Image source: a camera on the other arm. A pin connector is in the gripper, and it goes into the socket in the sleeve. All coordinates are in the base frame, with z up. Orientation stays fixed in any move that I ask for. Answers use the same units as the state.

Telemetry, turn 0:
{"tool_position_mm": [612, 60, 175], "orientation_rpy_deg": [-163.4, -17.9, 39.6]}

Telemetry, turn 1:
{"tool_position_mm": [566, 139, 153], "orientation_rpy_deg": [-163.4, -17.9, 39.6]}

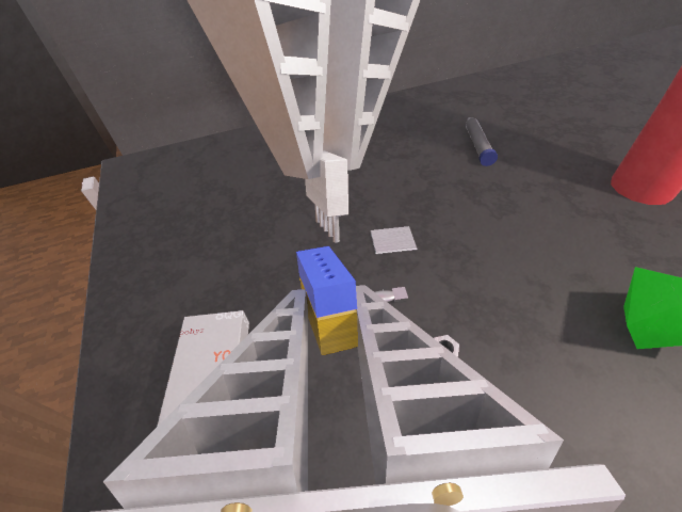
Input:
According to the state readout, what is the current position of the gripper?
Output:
[566, 139, 153]
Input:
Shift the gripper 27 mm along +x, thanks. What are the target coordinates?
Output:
[593, 139, 153]
